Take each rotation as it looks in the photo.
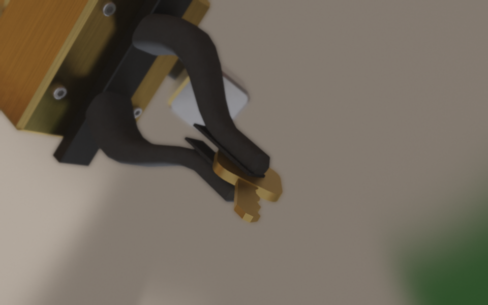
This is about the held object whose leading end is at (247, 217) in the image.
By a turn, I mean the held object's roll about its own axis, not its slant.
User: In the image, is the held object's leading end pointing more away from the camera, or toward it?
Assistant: toward
